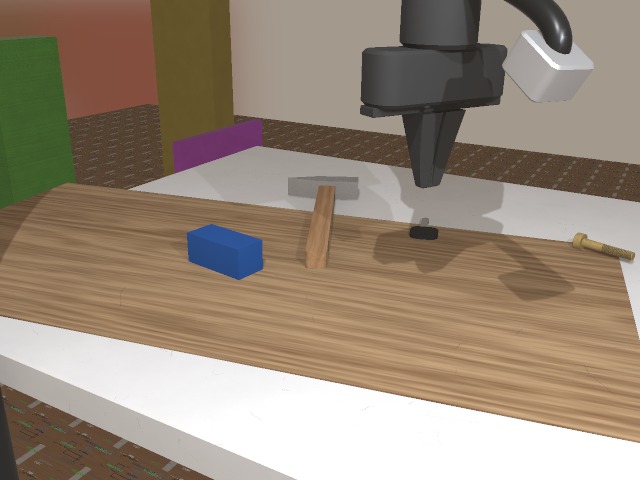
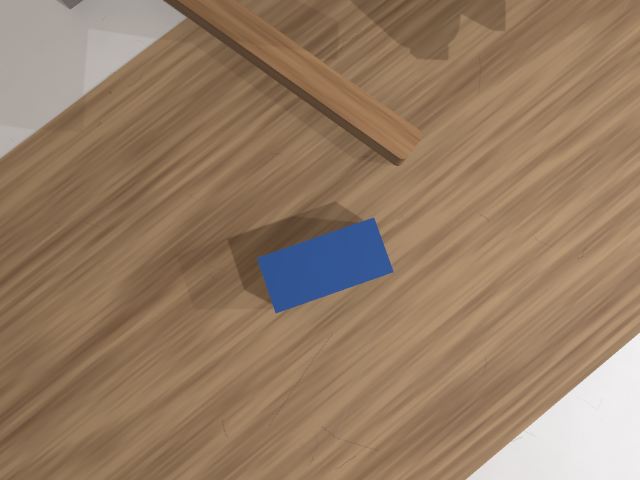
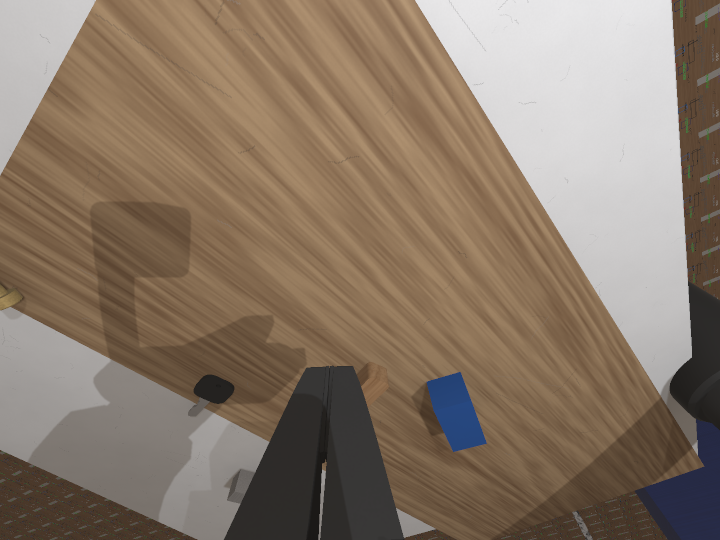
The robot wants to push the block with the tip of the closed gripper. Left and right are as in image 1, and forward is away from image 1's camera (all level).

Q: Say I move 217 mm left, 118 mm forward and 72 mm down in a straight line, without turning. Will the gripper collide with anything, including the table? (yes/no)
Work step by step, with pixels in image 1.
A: Path of the gripper's tip: [427, 186] to [164, 222]
Height above the table: 100 mm to 28 mm
Nothing is in the way.
Answer: no
